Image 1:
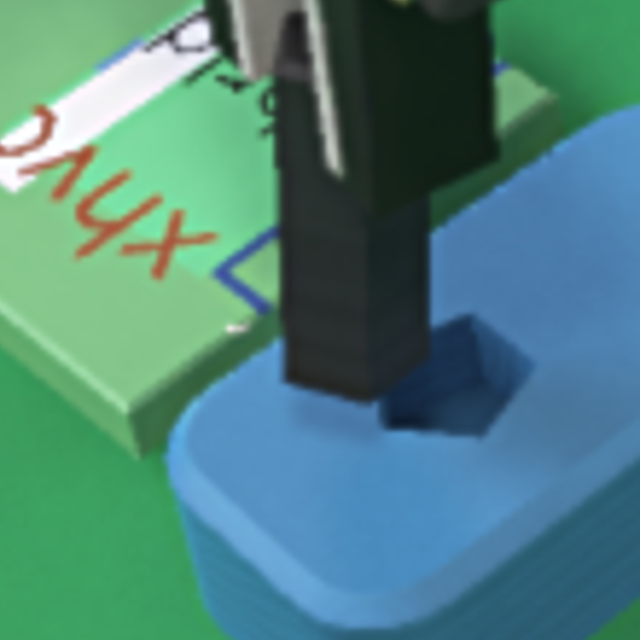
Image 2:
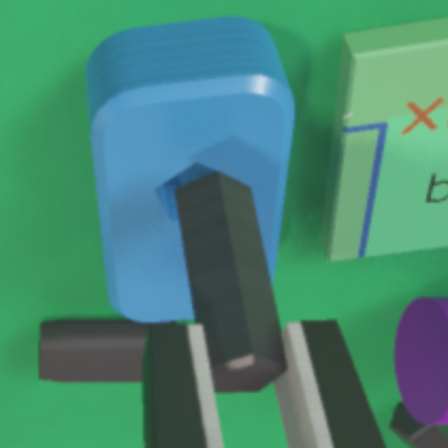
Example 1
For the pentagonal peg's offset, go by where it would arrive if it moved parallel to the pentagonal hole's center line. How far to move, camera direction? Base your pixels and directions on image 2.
8.1 mm away from the camera.
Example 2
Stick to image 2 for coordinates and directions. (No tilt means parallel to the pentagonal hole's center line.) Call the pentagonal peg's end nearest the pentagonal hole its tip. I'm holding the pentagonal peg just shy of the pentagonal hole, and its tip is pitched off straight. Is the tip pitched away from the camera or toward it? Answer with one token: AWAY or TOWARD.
TOWARD
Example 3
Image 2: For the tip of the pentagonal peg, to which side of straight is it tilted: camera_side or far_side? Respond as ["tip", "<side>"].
["tip", "camera_side"]
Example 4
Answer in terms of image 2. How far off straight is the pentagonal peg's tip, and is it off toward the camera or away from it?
9°, toward the camera
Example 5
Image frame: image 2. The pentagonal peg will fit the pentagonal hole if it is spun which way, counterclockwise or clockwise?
counterclockwise
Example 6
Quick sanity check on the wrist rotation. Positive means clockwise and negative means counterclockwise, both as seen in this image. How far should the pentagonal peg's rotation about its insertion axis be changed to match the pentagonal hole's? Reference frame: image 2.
-8°
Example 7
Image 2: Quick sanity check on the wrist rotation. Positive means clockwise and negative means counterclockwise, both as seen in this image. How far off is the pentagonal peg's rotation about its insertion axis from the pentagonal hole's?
8°
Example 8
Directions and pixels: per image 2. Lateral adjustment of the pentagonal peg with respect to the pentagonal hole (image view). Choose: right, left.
Left
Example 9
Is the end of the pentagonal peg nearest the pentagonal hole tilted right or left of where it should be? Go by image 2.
right
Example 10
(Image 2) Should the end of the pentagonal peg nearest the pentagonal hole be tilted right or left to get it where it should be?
left
